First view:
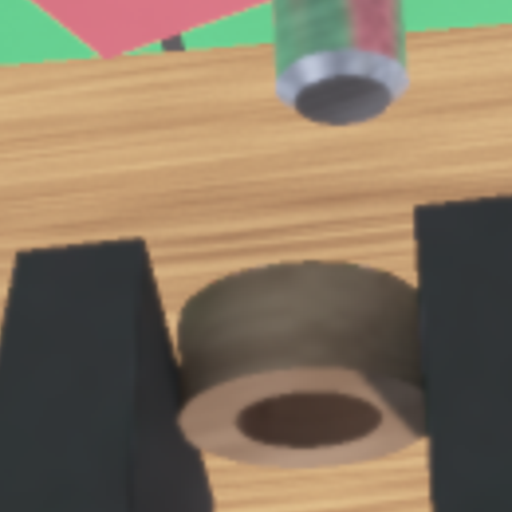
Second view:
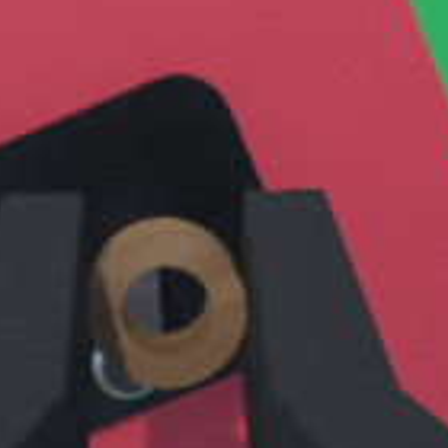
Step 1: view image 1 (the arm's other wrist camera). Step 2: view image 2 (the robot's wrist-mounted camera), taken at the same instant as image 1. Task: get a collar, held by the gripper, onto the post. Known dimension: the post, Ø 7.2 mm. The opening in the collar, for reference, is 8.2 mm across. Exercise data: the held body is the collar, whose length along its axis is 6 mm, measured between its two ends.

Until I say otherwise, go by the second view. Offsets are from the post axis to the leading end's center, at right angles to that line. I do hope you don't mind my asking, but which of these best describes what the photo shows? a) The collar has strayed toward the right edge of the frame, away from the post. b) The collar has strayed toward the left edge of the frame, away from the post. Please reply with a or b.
a
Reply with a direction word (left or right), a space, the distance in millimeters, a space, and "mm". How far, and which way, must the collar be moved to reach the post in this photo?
left 4 mm
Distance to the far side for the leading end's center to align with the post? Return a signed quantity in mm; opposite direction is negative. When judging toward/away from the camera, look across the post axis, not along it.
10
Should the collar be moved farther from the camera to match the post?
Yes
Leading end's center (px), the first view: (304, 315)
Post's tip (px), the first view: (343, 100)
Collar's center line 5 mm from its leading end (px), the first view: (307, 396)
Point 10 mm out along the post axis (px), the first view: (352, 267)
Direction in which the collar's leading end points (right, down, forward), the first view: [-0.02, -0.92, 0.38]
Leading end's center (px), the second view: (164, 291)
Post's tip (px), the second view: (128, 368)
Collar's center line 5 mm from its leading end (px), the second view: (165, 306)
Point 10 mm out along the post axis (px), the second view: (126, 403)
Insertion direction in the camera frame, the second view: [0.01, -0.12, 0.99]
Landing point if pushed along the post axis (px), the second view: (163, 271)
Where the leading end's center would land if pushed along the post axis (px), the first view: (298, 195)
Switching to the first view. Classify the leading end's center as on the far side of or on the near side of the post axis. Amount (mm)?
10 mm to the far side
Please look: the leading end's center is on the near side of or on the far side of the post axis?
Far side
